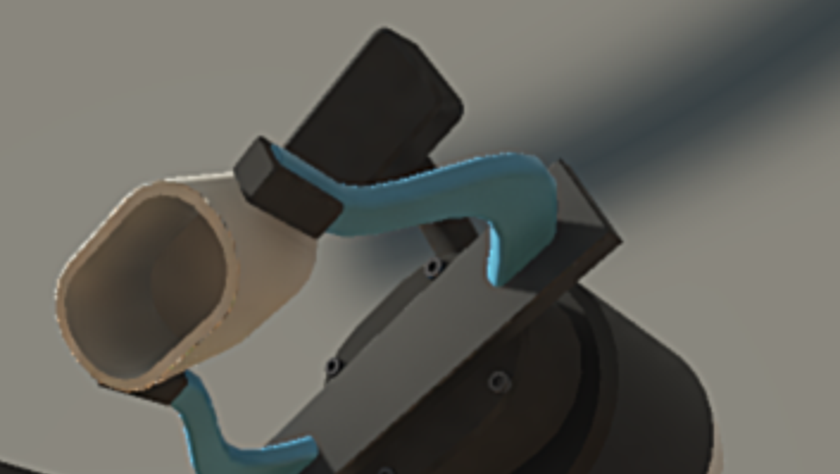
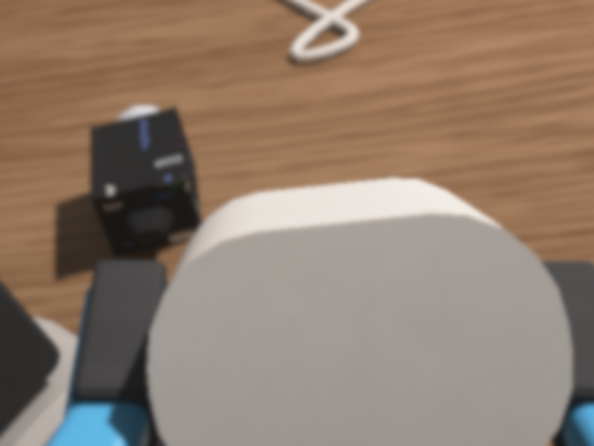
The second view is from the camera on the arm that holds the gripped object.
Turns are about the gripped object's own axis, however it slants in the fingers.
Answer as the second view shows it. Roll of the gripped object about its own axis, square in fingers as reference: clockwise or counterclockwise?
counterclockwise
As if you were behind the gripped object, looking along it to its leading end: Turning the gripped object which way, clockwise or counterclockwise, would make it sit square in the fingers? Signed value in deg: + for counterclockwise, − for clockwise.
-6
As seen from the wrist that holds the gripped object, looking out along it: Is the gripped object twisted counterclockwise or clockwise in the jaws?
counterclockwise
